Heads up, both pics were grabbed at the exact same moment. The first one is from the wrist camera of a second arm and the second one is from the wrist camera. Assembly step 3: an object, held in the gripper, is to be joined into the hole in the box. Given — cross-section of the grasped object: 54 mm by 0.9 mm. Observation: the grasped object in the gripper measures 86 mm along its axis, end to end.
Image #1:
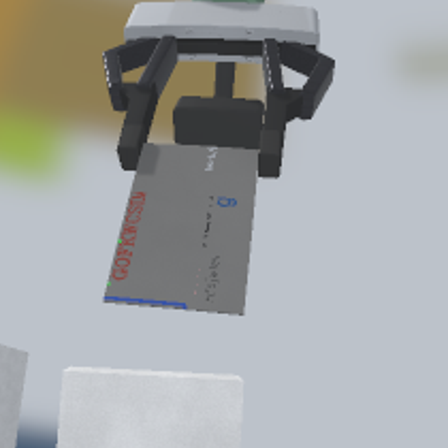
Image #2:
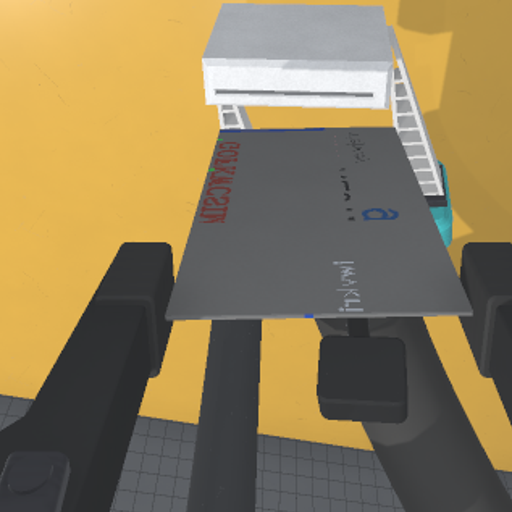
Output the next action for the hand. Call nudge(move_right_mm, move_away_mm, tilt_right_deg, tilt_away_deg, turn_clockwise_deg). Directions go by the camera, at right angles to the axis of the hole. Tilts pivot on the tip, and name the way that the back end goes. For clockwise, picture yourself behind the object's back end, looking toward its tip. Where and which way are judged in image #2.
nudge(-5.1, 3.2, -2, 13, 1)
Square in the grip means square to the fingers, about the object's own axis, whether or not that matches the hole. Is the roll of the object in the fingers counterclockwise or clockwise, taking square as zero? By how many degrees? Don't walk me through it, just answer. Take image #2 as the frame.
1° counterclockwise
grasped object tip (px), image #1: [172, 308]
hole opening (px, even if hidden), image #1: [151, 372]
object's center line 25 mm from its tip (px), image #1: [181, 253]
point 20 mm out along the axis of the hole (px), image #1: [155, 318]
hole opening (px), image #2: [294, 94]
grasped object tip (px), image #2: [307, 129]
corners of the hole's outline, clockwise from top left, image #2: [218, 90], [371, 93], [371, 97], [218, 94]
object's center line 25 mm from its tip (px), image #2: [309, 164]
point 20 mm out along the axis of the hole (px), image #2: [291, 127]
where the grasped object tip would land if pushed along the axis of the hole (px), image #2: [309, 87]
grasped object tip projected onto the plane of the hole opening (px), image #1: [167, 374]
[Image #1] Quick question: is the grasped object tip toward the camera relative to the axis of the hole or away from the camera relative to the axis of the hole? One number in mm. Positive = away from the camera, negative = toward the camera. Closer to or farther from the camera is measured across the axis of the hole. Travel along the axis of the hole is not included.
2
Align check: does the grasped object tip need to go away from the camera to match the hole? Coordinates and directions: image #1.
no
